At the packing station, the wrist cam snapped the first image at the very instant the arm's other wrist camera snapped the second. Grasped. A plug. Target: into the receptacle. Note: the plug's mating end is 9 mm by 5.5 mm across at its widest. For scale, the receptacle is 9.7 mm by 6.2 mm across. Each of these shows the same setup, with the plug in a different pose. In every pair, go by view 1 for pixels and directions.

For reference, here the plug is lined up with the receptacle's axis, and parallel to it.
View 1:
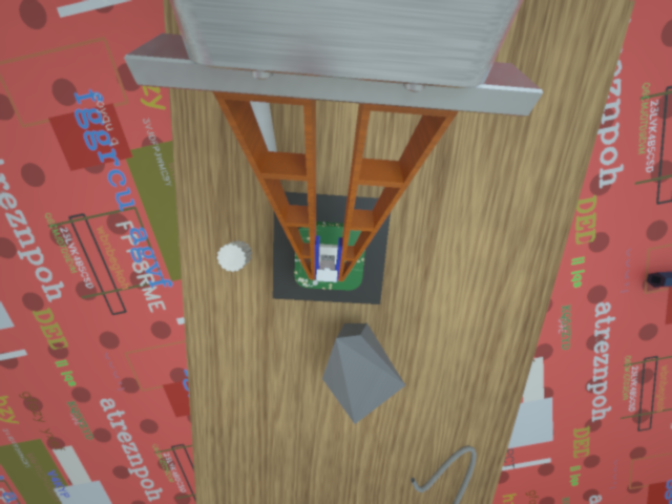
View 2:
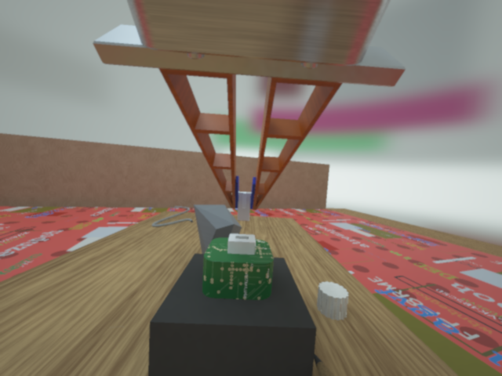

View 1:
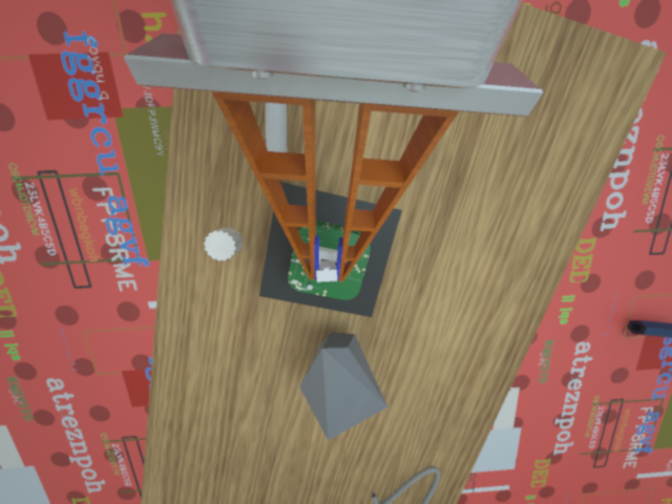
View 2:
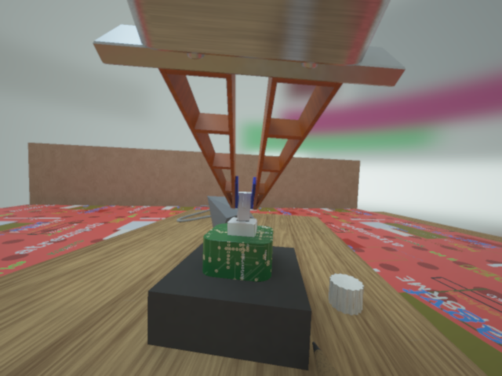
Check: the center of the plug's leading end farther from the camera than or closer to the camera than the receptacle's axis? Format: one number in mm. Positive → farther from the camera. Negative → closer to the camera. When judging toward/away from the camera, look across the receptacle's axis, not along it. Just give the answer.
-0.1
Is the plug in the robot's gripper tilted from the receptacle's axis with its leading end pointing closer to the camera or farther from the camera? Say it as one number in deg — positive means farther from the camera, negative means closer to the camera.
0.9
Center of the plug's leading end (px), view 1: (327, 265)
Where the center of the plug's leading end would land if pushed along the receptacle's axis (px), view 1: (327, 264)
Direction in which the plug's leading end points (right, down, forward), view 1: [-0.02, -0.22, 0.97]

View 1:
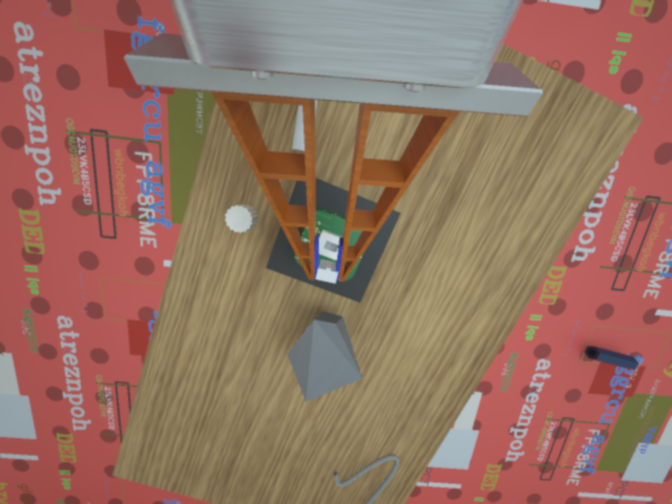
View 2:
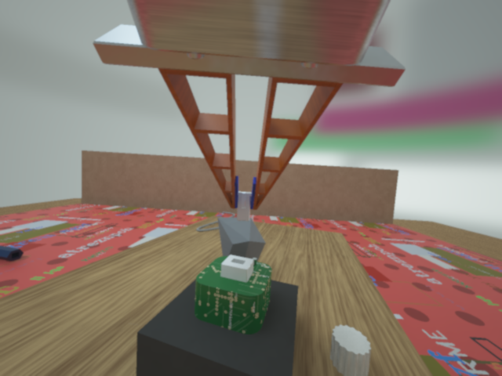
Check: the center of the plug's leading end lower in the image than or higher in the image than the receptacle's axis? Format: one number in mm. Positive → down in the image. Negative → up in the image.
5.4
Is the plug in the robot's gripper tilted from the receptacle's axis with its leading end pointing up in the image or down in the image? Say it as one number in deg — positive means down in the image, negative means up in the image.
0.0
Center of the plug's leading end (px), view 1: (327, 265)
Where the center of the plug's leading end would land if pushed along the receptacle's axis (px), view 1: (328, 253)
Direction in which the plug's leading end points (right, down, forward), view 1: [-0.02, -0.22, 0.97]

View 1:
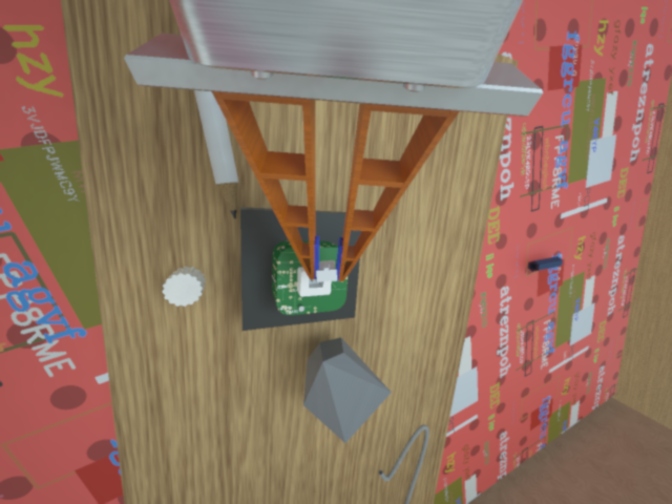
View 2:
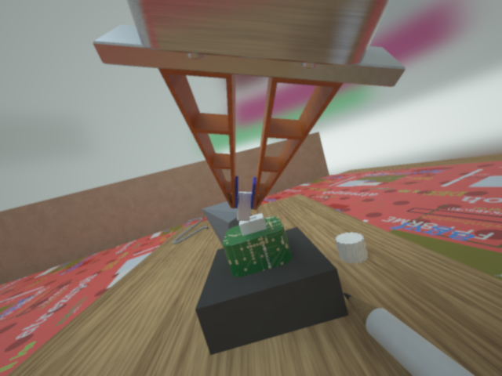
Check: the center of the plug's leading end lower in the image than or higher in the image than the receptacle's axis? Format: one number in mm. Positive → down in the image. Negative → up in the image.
-12.2
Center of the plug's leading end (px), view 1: (327, 265)
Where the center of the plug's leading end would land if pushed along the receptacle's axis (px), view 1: (325, 263)
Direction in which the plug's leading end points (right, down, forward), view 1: [-0.02, -0.22, 0.97]

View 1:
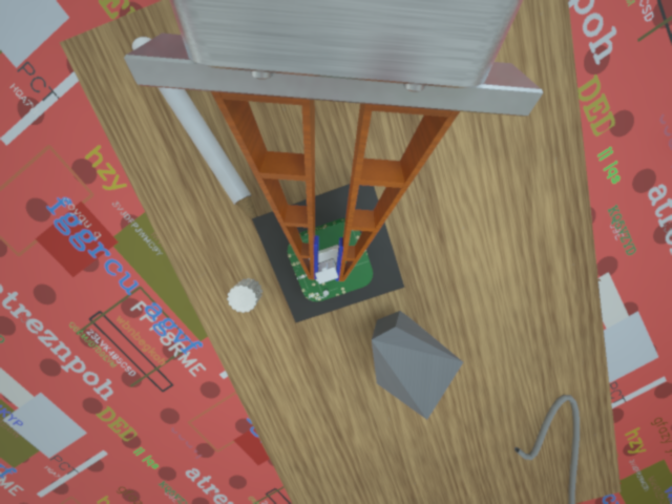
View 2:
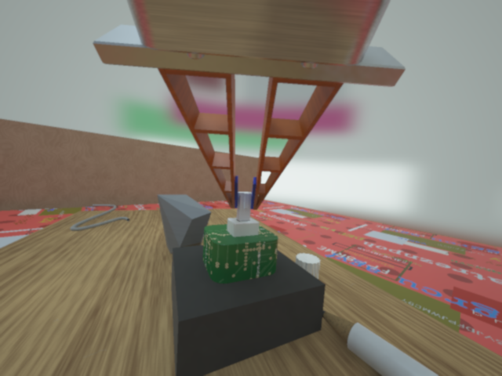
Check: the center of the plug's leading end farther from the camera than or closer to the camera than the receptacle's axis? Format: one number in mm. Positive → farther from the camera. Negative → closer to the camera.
0.0
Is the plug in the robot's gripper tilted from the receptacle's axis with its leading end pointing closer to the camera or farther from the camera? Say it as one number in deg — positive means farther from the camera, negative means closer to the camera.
0.4
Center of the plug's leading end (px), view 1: (327, 265)
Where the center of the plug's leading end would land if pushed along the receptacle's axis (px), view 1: (327, 265)
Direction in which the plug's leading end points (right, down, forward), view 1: [-0.01, -0.21, 0.98]

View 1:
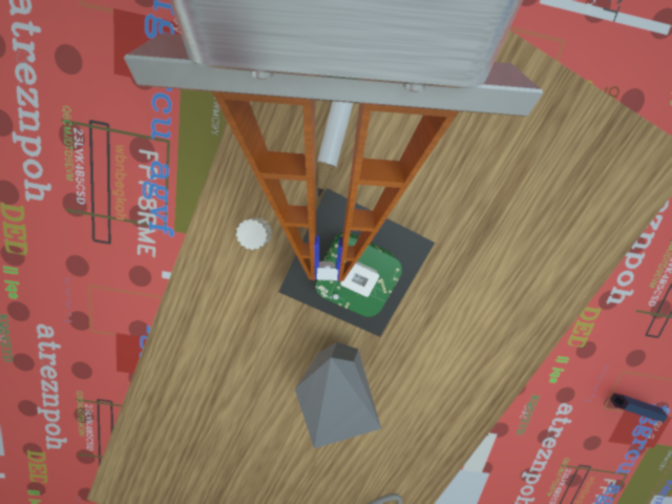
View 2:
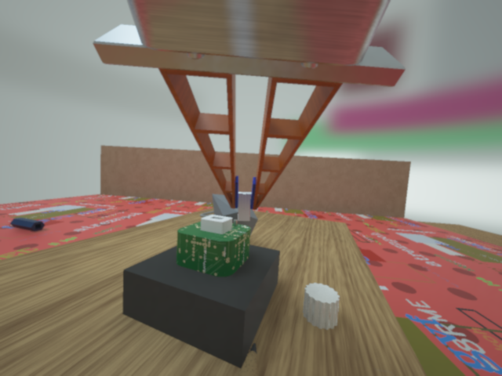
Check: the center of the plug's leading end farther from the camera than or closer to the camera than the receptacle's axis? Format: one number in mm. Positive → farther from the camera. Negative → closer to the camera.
-12.5
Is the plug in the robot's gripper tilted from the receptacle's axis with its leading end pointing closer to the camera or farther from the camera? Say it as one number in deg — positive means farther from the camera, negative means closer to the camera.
4.0
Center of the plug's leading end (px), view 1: (326, 266)
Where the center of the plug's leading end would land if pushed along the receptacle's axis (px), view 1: (326, 265)
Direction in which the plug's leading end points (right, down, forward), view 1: [-0.05, -0.15, 0.99]
